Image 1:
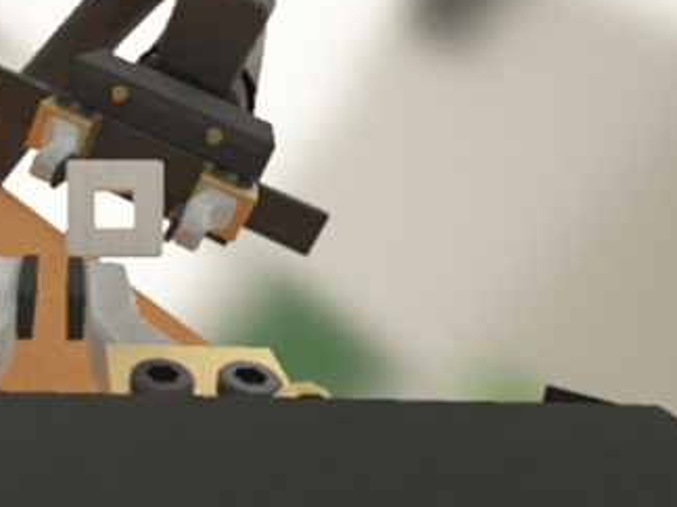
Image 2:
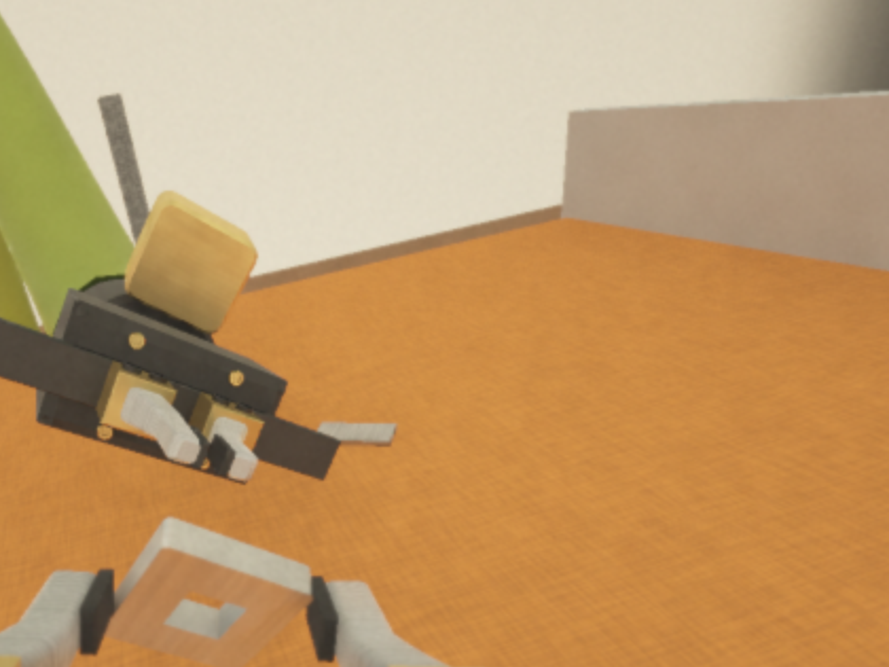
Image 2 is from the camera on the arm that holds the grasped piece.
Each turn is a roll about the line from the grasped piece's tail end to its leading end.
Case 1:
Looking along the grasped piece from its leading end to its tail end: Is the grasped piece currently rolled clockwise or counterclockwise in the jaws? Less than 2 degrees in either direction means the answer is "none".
counterclockwise
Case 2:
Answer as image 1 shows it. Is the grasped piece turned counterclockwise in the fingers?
yes
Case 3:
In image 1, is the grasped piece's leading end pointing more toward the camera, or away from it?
toward
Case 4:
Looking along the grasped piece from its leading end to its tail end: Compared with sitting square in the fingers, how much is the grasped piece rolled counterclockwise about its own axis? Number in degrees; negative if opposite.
25.2
